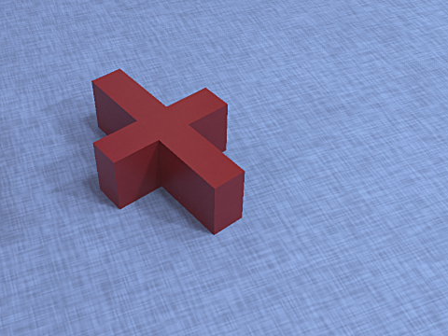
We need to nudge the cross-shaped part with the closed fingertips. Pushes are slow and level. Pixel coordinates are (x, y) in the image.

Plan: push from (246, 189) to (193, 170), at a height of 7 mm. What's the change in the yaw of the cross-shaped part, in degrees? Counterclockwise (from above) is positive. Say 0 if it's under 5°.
-6
